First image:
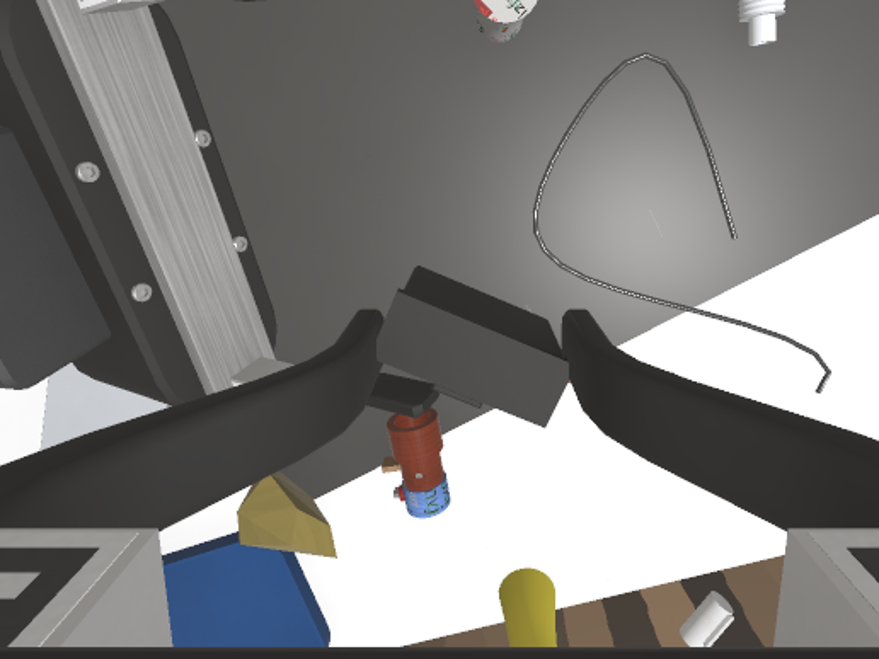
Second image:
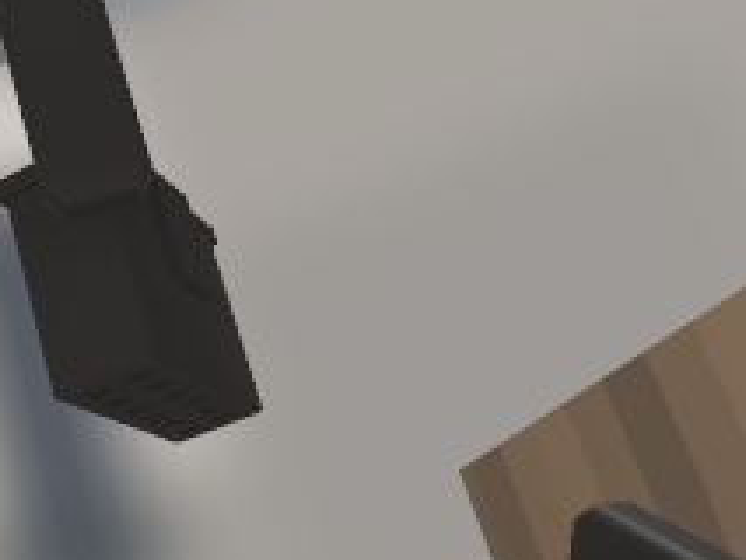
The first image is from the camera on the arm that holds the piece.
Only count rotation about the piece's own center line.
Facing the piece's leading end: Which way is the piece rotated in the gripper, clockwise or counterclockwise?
counterclockwise

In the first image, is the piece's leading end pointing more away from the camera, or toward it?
away

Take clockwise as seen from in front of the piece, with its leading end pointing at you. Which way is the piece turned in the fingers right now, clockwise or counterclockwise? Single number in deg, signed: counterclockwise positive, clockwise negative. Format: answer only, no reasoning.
+23
